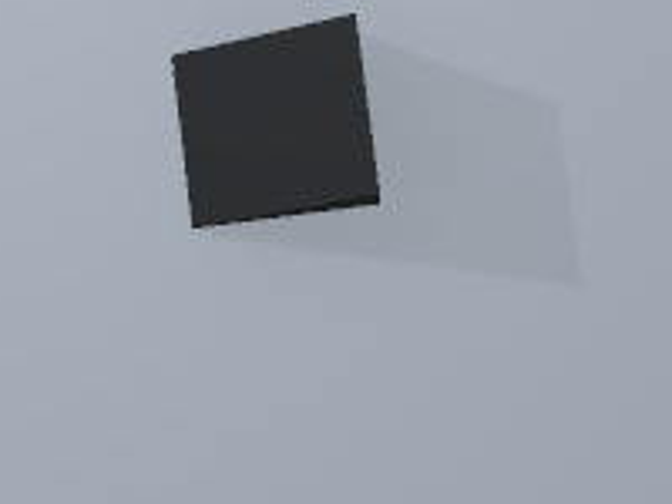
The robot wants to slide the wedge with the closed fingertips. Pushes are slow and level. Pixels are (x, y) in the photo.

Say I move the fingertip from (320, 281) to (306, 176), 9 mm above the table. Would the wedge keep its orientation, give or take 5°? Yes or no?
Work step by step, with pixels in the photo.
In the photo, it goes mostly up.
The center of mass is at (299, 122).
The push's line passes through the center of mass.
Pushing up, through the center of mass, slides it with almost no turn.
Answer: Yes
